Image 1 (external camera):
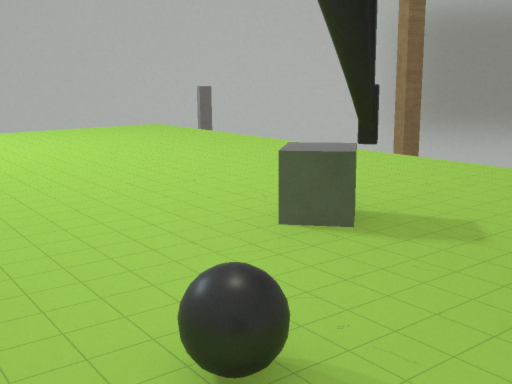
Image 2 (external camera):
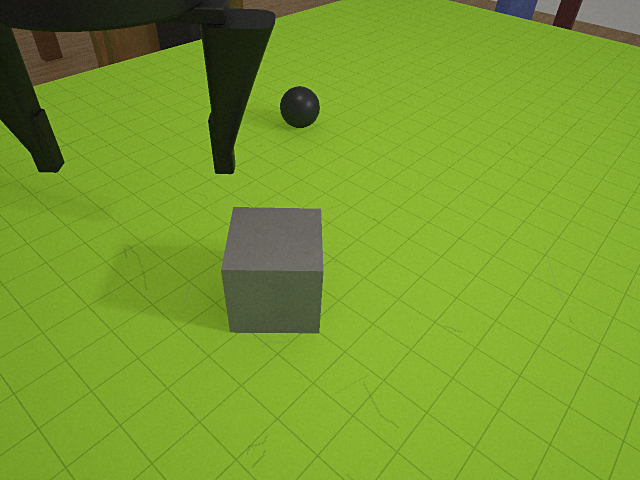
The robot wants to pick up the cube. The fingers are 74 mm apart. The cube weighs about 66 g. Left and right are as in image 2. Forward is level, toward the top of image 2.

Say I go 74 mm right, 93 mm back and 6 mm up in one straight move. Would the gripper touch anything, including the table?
No.
